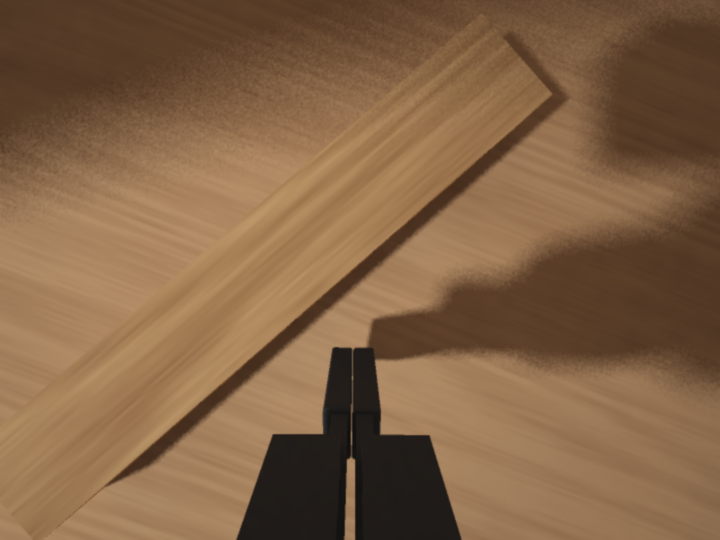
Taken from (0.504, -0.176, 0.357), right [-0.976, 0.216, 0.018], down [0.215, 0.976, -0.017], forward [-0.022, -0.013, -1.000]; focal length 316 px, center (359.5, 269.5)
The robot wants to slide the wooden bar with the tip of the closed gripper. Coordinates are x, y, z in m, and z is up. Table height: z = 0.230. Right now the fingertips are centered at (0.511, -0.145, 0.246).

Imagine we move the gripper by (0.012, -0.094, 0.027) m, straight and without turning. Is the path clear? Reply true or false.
false
